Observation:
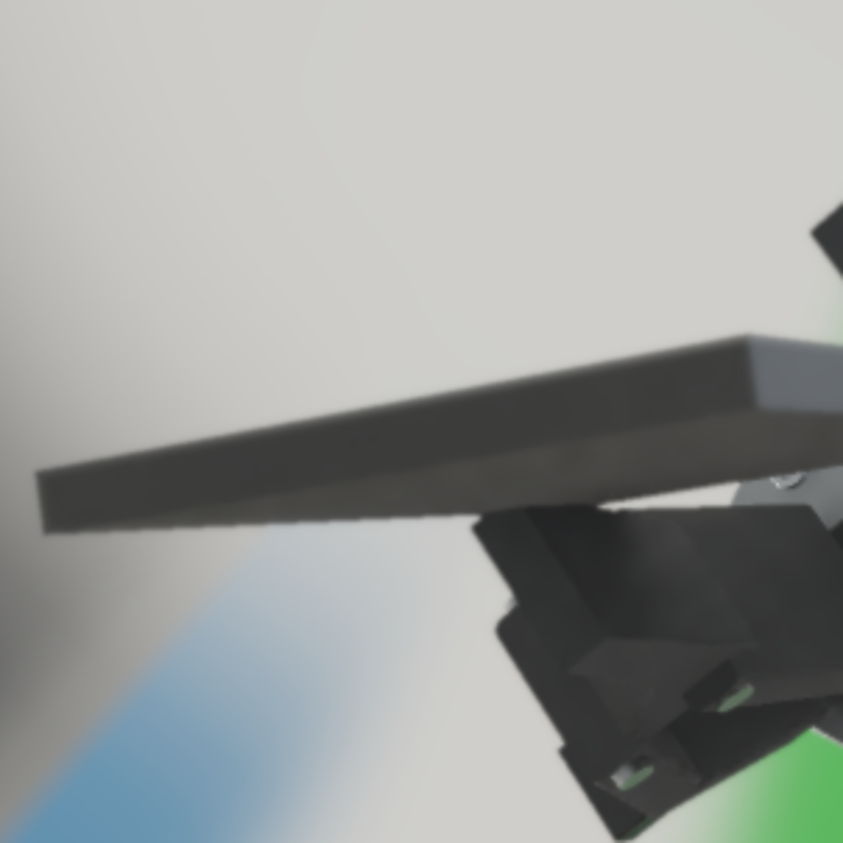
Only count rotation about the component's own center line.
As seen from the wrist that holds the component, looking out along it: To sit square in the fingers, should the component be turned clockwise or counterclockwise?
Clockwise
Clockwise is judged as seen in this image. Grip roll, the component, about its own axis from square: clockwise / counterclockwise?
Clockwise
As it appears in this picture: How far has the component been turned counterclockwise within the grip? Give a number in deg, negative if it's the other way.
-29
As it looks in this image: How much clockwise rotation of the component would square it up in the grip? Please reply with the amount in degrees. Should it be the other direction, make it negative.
-29
